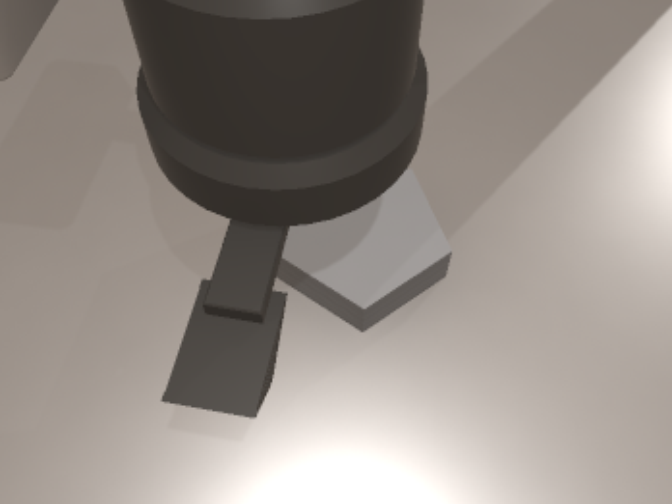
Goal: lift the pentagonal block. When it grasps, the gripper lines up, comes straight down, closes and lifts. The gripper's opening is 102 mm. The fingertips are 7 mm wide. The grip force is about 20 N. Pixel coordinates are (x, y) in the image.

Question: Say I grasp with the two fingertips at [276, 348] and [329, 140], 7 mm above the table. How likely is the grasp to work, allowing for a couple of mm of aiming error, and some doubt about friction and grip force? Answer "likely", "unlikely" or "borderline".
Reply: likely
